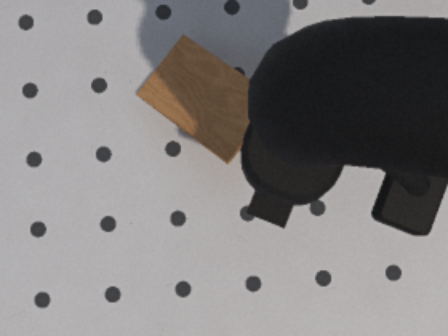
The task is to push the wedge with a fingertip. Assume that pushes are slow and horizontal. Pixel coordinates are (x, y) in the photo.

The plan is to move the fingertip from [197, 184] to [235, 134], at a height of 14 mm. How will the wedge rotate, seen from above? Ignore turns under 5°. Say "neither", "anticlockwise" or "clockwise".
anticlockwise
